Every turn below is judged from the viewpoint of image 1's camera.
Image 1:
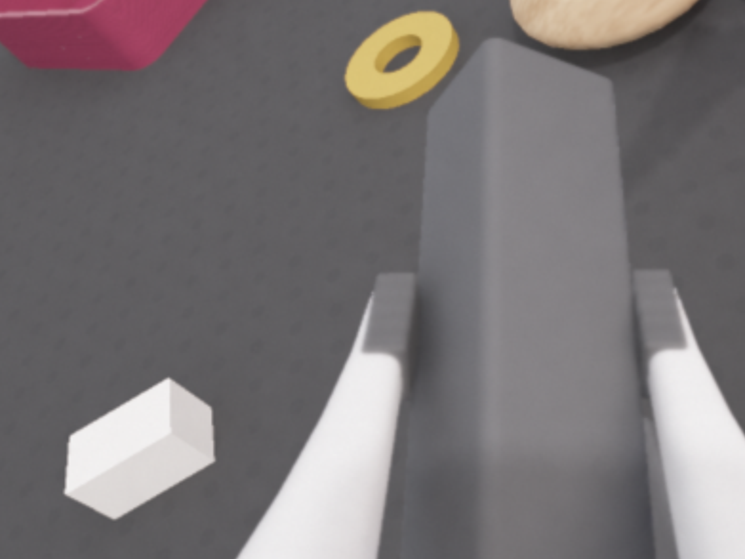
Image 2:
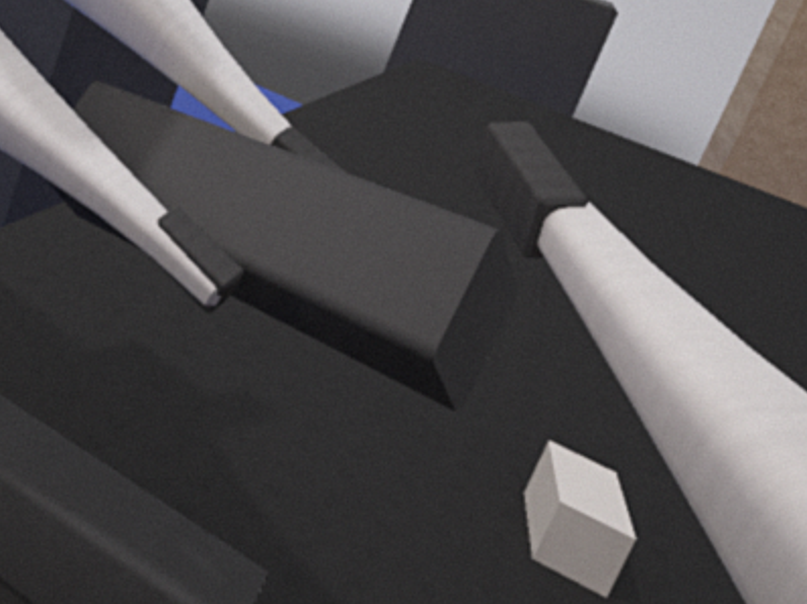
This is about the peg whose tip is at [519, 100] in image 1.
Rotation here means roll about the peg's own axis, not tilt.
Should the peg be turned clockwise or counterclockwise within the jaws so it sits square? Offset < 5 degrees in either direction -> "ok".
Counterclockwise
